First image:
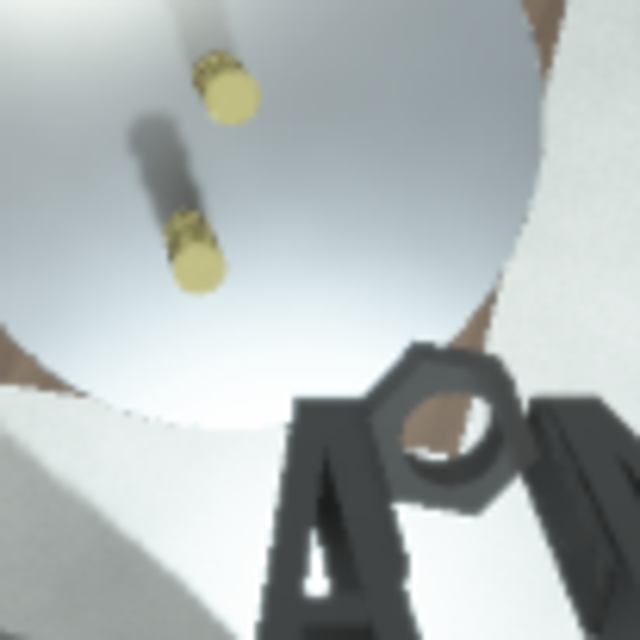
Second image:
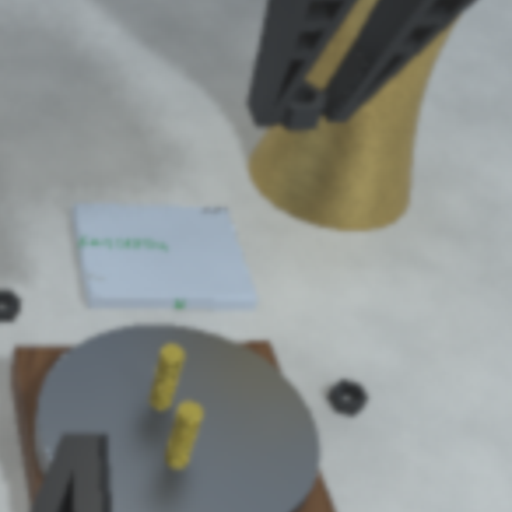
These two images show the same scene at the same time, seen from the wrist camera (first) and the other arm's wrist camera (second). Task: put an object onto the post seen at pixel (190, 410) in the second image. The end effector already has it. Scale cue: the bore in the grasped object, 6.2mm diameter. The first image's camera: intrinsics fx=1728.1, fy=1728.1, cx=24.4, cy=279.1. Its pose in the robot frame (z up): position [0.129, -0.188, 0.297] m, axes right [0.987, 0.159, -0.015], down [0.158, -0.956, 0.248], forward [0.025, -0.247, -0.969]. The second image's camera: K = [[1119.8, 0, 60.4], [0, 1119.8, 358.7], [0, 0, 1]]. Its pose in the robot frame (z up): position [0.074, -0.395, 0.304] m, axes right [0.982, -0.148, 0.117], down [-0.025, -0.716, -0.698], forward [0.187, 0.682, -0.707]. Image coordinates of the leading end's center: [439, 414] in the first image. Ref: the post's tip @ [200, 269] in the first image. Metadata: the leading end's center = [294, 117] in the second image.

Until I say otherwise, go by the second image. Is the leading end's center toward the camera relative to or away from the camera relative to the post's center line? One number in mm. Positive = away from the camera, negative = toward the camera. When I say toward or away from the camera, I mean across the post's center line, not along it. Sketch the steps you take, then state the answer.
The second image: leading end at [294, 117], post at [190, 410]
The first image: leading end at [439, 414], post at [200, 269]
Let g be the gap along the axis, d the offset away from the second image's camera, and s the offset to the right in the second image
s ≈ 2.9 mm
In the second image it looks 59.9 mm out along the axis: 0.69 g + 0.72 d - 0.01 s = 59.9
In the first image it looks 14.2 mm out along the axis: 0.26 g - 0.56 d + 0.79 s = 14.2
Solving: g = 73.5 mm, d = 12.8 mm
So: 12.8

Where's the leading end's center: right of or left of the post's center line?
right

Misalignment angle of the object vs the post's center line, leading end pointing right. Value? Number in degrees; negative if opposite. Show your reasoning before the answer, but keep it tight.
Leading end at [294, 117]
10 mm back along its center line: [305, 71]
If it were straight, that would be at [308, 71]
The difference has a component of 3.1 px left
At about 5.41 px/mm, that's 3.1 / 5.41 = 0.6 mm
Its back end leans asin(0.6 / 10) = 3° that way, so its leading end points right
So: 3

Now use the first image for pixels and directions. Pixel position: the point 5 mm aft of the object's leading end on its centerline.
[451, 439]

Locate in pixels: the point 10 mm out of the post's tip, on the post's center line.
[208, 293]

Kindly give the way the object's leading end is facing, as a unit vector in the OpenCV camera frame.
[0.08, -0.24, 0.97]

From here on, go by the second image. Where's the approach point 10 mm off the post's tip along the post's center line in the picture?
[199, 380]

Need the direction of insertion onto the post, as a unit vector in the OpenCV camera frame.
[-0.12, 0.70, 0.71]

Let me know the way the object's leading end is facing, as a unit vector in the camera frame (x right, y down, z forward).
[-0.05, 0.69, 0.72]

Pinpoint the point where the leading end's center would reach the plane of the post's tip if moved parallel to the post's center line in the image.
[213, 378]

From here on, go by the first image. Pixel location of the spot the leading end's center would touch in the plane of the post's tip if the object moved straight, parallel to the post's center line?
[290, 193]
